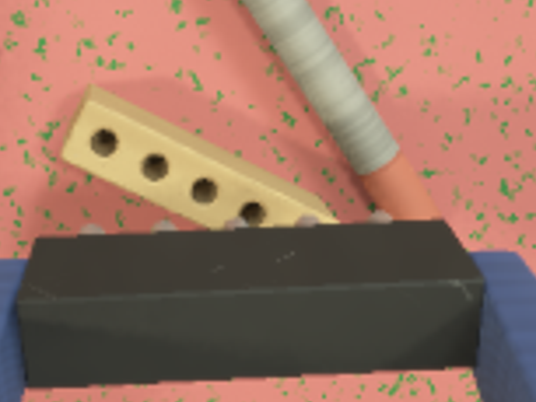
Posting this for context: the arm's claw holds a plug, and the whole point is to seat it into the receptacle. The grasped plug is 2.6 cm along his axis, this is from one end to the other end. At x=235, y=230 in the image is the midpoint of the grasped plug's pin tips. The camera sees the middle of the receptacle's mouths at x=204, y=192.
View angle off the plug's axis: 22°
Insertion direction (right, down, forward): [-0.11, -0.34, 0.93]
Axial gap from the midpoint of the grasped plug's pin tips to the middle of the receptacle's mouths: 34.8 mm
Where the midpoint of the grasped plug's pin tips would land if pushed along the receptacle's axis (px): x=205, y=162
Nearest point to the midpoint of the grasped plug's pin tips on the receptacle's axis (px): x=234, y=268
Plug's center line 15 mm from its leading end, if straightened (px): x=255, y=273
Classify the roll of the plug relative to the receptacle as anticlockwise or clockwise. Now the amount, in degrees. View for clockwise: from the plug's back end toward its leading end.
30° anticlockwise
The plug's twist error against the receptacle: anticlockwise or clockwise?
The twist error is anticlockwise.
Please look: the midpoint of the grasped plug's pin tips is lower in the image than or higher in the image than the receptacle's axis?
Higher
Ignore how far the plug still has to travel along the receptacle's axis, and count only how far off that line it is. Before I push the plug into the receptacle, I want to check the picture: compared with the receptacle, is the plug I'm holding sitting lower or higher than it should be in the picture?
higher
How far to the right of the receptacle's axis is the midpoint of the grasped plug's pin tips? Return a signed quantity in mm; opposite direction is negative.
0.1
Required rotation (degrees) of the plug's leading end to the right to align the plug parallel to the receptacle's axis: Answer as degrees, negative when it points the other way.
-4
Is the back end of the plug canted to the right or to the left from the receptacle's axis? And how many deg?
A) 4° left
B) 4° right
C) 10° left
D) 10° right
A
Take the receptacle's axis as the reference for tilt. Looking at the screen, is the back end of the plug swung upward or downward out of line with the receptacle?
downward
